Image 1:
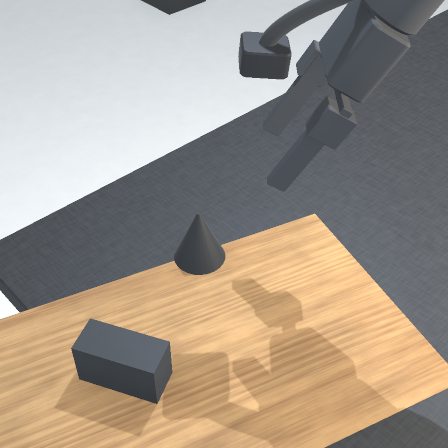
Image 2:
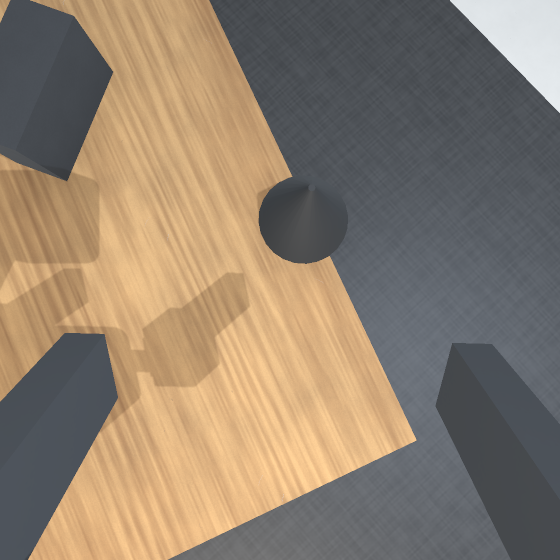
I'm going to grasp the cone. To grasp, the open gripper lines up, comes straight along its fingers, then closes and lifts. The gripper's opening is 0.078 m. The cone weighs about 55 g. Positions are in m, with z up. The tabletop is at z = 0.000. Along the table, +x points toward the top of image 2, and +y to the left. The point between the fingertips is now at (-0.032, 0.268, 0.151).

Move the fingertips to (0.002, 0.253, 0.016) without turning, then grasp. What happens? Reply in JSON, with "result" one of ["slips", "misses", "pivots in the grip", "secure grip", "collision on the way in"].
{"result": "misses"}
